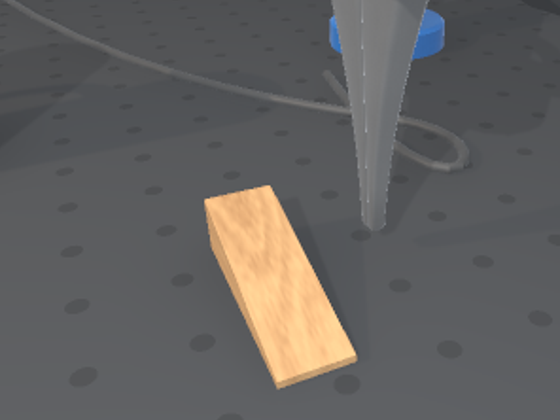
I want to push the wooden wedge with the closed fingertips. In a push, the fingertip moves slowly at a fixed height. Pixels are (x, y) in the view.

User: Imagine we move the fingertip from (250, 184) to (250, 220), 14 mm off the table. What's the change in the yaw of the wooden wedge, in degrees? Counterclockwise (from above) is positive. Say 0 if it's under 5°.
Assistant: 0
